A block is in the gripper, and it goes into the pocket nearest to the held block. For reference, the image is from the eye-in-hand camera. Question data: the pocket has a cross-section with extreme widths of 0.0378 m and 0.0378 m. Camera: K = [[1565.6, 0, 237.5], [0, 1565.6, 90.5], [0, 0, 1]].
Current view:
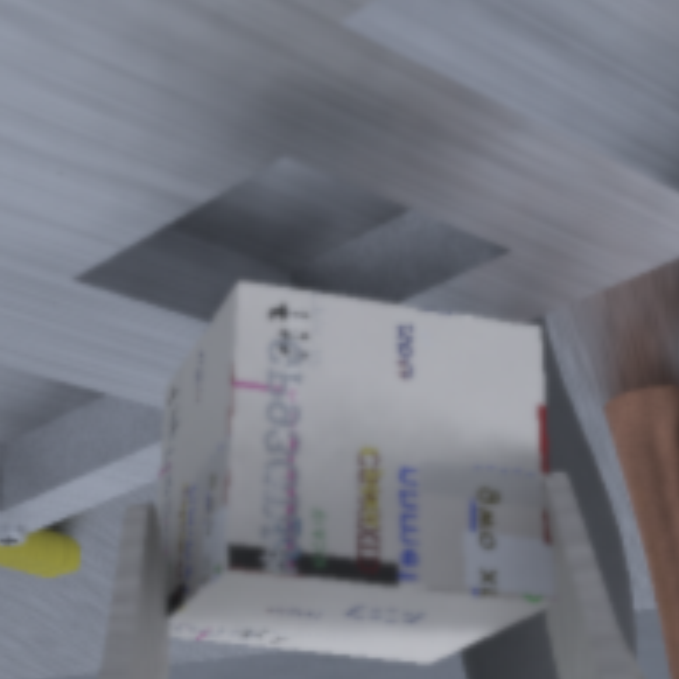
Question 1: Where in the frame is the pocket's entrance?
(291, 265)

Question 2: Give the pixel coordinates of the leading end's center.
(342, 356)

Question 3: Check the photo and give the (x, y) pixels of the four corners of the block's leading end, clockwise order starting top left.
(238, 279), (540, 325), (427, 420), (166, 384)

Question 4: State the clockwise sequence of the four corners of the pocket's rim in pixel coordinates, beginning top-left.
(71, 279), (285, 156), (512, 250), (296, 350)

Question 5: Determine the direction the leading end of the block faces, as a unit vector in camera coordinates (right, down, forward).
[0.05, -0.86, 0.51]

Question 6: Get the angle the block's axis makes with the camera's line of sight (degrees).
69°

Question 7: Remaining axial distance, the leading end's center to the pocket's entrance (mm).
15 mm

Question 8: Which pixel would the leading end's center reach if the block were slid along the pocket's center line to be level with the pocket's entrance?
(331, 239)

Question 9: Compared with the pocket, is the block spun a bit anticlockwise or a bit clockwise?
anticlockwise

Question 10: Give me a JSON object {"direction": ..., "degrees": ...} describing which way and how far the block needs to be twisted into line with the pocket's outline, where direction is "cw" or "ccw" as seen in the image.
{"direction": "cw", "degrees": 27}

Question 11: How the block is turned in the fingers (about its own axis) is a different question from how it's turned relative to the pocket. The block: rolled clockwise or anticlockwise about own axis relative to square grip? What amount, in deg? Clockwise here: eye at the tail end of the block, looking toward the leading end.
clockwise, 20°

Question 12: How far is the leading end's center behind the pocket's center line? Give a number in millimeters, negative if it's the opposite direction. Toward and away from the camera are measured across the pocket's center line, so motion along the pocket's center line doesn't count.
-6

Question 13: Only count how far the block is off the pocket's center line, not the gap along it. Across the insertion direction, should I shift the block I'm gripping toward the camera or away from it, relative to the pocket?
I should shift it away from the camera.

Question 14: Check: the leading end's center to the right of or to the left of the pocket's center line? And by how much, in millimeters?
right, 5 mm

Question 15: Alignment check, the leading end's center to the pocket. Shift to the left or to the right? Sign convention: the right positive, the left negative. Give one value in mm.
-5

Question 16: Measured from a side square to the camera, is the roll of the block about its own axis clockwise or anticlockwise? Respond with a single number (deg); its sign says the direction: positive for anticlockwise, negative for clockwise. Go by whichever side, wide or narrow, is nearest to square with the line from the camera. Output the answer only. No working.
-18

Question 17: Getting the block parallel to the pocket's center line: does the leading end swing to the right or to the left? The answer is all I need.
left

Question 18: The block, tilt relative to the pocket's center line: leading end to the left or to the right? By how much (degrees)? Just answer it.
right, 5°

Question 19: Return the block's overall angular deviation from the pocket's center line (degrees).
6°
